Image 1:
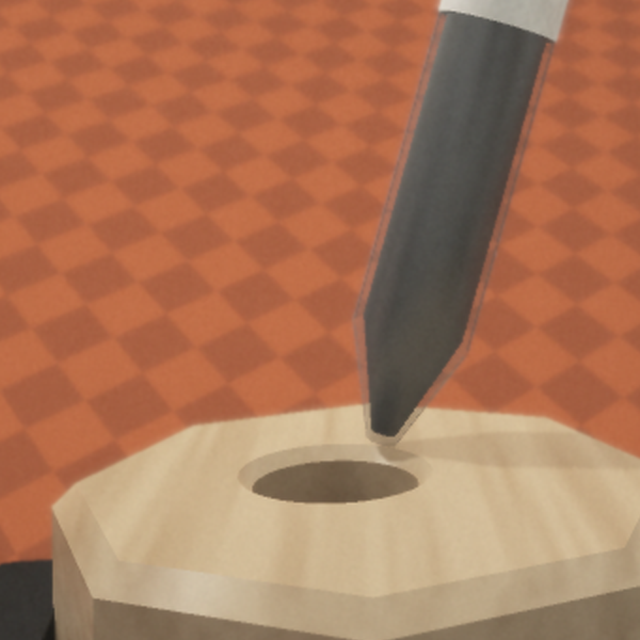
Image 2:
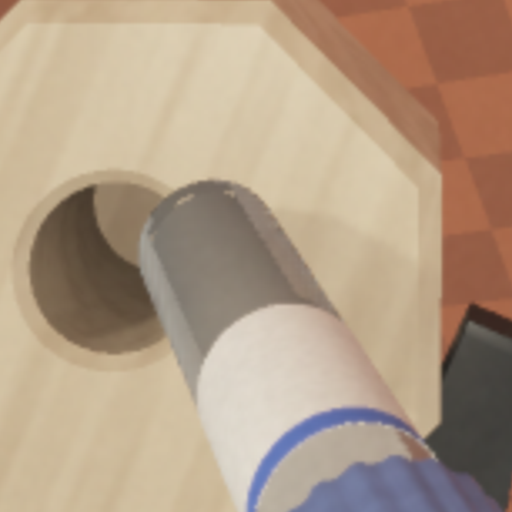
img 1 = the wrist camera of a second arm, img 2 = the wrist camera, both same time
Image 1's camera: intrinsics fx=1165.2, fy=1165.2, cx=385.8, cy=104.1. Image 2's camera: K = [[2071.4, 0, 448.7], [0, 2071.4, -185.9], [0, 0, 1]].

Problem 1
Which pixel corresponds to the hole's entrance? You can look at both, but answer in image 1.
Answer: x=335, y=471
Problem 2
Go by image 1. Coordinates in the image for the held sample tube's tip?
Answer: x=381, y=440
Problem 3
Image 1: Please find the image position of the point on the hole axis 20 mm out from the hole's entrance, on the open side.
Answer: x=331, y=227
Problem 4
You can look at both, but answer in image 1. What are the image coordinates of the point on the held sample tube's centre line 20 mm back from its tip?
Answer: x=442, y=221
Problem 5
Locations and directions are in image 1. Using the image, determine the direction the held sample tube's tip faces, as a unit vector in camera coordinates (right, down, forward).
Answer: [-0.27, 0.96, 0.00]
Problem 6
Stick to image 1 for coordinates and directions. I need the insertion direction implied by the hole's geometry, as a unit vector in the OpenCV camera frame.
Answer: [0.02, 1.00, -0.01]
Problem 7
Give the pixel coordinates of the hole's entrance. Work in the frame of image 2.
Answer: x=112, y=270
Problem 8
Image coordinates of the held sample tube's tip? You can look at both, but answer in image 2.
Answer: x=190, y=212
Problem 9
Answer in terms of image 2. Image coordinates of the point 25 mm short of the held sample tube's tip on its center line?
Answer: x=246, y=318
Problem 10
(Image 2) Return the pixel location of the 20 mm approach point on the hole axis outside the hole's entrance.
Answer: x=69, y=327
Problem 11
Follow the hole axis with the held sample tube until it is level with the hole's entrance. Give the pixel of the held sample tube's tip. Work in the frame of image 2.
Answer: x=191, y=211
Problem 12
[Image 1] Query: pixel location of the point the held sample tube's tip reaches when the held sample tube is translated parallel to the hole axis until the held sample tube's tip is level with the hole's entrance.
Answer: x=381, y=446
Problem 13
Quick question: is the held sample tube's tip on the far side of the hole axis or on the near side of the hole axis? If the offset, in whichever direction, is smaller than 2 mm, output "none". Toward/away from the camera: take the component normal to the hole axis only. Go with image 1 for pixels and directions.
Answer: Far side
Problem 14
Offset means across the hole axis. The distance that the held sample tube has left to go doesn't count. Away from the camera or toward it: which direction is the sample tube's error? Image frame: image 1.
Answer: Away from the camera.
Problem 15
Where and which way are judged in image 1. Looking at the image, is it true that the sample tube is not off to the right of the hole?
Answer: No
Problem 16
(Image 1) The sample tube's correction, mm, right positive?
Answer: -4 mm
